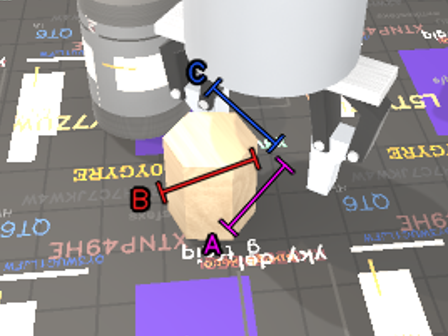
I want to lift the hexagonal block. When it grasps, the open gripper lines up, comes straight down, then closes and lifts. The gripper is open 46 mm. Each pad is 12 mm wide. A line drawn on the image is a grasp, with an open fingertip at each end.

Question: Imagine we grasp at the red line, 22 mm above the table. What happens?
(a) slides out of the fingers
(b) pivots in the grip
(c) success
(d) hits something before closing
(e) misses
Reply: c
